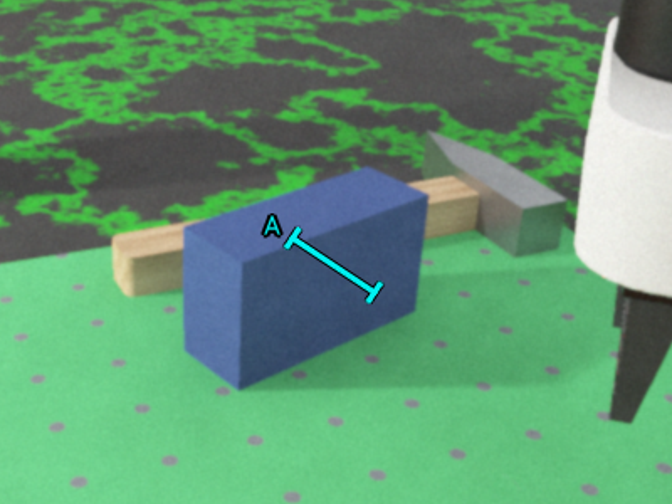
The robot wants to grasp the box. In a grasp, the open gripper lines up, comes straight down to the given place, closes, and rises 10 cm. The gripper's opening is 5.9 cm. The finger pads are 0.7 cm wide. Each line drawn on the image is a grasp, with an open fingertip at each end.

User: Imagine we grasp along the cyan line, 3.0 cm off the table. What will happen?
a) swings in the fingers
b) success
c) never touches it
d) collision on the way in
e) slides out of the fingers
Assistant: b
